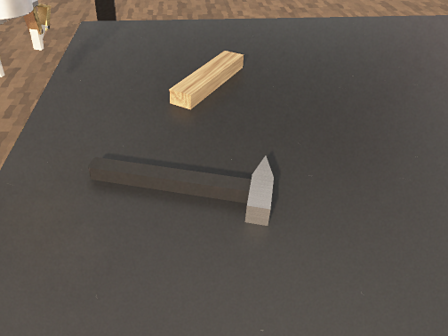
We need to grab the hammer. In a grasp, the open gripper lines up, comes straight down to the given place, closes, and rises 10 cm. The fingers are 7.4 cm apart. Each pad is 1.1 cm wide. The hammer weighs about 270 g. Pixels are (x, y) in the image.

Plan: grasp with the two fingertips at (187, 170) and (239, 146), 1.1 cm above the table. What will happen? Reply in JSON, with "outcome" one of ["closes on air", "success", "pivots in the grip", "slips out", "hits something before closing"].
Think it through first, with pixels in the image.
Way in: a finger hits the hammer at (186, 171).
Answer: {"outcome": "hits something before closing"}
